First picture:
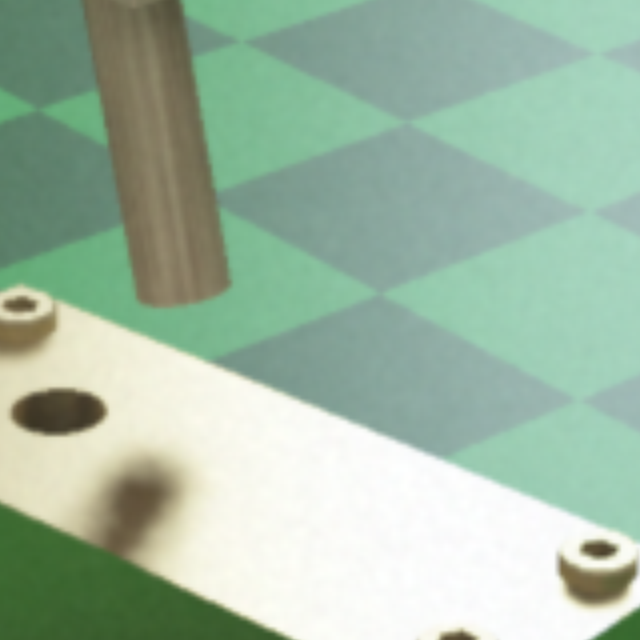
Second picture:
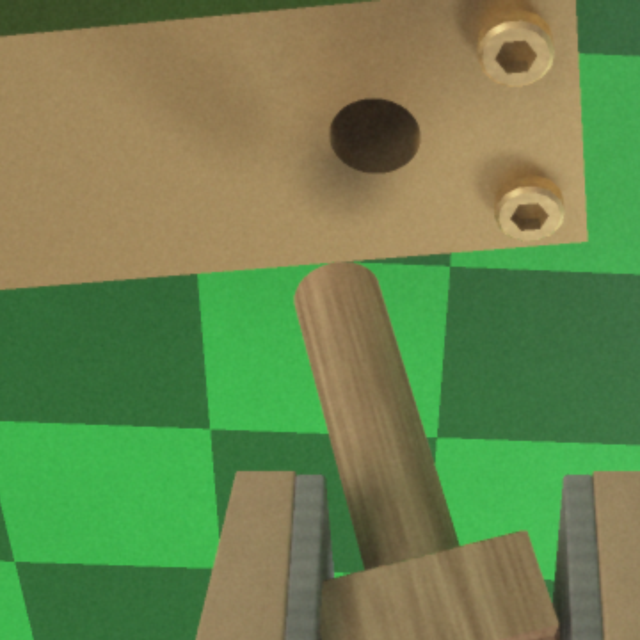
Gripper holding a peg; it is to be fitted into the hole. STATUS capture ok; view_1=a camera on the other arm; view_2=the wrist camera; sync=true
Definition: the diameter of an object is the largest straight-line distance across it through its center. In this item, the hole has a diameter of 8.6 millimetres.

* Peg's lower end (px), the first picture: (184, 291)
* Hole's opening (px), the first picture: (59, 411)
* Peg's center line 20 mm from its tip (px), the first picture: (144, 68)
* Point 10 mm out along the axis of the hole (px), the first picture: (54, 309)
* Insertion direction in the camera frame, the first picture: [0.00, 0.85, 0.52]
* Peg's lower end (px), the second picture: (337, 295)
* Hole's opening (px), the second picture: (375, 136)
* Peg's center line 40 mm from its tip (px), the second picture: (430, 622)
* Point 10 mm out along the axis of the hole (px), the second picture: (372, 207)
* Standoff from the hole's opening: 9.2 mm
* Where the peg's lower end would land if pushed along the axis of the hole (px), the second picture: (340, 231)
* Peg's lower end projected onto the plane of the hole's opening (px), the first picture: (186, 383)

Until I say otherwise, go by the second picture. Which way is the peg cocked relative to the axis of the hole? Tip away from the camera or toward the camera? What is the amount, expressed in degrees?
Away, 1°

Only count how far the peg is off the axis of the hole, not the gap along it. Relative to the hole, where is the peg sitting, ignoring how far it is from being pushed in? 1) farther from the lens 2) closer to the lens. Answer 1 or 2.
1

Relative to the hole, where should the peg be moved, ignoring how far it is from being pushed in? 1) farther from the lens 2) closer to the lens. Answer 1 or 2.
2

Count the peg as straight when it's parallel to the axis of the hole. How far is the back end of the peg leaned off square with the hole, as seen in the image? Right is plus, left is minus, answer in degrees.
13°

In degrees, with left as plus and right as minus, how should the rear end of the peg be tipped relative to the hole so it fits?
+13°

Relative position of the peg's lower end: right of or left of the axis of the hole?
Left

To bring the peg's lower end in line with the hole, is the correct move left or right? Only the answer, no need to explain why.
Right
